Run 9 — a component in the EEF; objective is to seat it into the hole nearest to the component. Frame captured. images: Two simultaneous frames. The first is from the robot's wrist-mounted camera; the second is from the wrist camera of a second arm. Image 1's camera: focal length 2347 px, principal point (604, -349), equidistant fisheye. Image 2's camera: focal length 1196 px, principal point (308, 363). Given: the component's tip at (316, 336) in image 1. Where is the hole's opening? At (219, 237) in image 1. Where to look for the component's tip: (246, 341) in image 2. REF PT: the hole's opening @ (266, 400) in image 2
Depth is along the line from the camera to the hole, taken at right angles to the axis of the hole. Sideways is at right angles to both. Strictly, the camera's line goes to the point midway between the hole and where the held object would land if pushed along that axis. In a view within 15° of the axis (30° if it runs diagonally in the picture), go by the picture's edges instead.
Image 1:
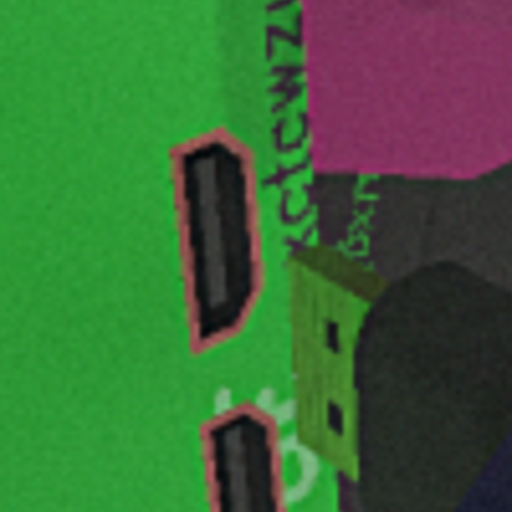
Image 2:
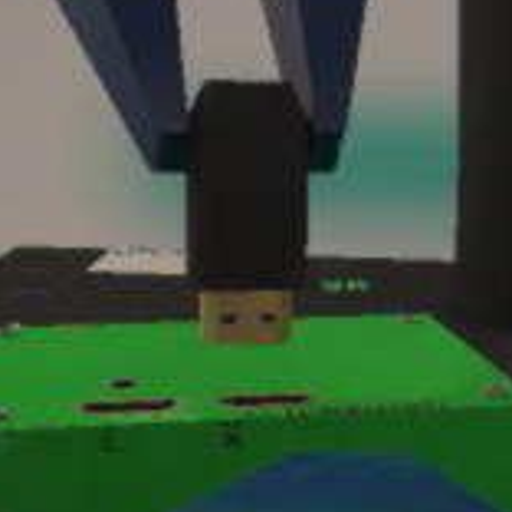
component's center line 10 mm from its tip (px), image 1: (423, 401)
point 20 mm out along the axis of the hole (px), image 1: (425, 360)
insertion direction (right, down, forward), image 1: [-0.72, -0.20, 0.66]
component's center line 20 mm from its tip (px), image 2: (246, 213)
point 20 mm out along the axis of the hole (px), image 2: (267, 276)
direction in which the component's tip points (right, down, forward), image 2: [-0.02, 0.96, 0.27]
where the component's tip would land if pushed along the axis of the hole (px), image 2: (246, 401)
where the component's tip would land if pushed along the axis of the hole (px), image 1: (222, 278)
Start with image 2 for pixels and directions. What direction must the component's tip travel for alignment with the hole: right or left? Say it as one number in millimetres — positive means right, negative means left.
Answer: 3.2
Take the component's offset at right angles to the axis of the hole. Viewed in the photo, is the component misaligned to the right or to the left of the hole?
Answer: Left
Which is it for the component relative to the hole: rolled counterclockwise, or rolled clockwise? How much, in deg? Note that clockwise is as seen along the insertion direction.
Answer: 2° clockwise
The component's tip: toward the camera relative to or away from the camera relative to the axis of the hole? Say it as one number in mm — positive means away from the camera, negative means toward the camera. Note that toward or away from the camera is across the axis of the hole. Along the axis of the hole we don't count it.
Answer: -0.5
